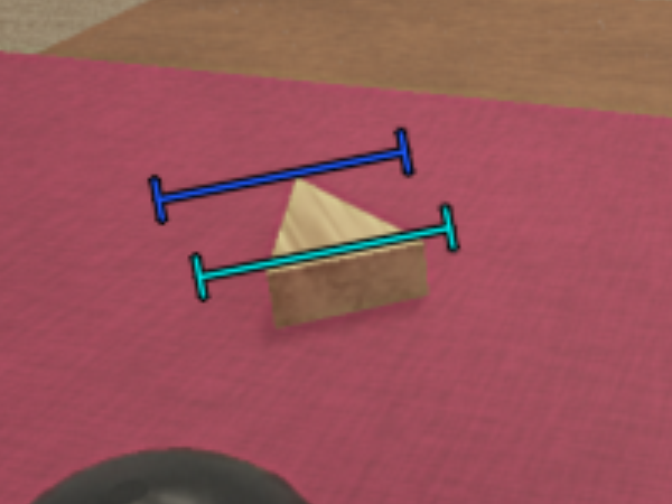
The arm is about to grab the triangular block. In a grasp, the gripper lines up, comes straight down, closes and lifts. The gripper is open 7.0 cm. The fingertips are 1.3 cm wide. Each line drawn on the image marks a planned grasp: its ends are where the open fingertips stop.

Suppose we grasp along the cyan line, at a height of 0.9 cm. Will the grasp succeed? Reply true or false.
true
